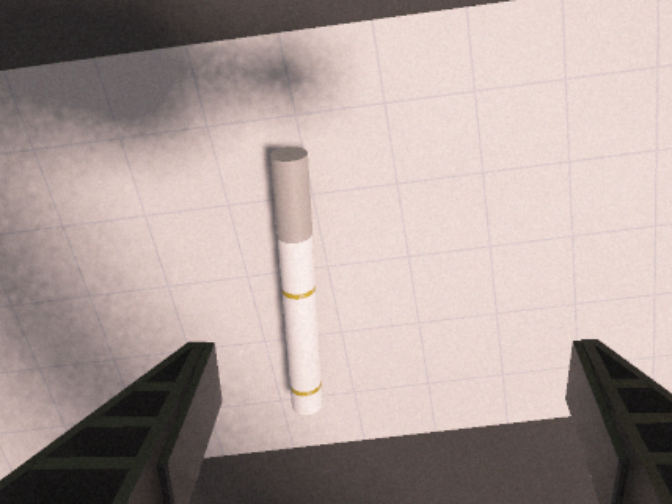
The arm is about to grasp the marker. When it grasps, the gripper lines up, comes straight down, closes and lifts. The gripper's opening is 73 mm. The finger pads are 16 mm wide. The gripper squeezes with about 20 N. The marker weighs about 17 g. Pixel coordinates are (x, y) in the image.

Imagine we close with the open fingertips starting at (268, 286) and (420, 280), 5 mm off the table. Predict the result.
It's held firmly, and lifts cleanly.
